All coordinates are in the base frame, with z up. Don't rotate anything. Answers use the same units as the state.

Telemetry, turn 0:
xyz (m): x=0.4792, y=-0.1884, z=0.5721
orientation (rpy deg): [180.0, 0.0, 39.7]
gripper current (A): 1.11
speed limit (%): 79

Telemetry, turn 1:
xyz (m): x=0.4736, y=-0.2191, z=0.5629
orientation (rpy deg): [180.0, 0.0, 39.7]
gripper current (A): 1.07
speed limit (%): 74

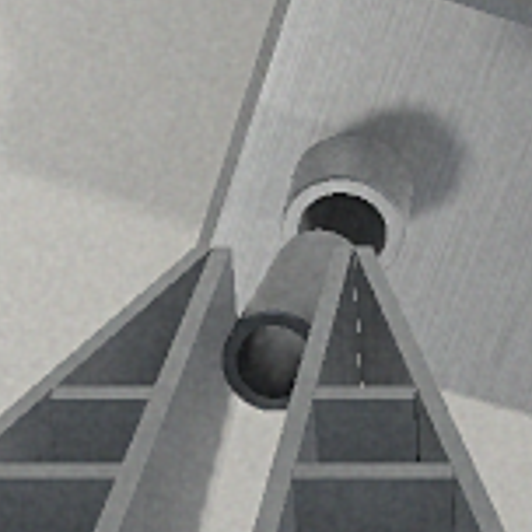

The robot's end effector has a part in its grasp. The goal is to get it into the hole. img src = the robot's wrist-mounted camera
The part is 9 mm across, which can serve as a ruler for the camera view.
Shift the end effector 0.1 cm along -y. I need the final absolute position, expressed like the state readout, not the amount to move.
x=0.4736, y=-0.2201, z=0.5629
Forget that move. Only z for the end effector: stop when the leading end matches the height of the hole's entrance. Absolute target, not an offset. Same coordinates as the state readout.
x=0.4736, y=-0.2191, z=0.5398
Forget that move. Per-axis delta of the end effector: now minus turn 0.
x=-0.0056, y=-0.0307, z=-0.0092
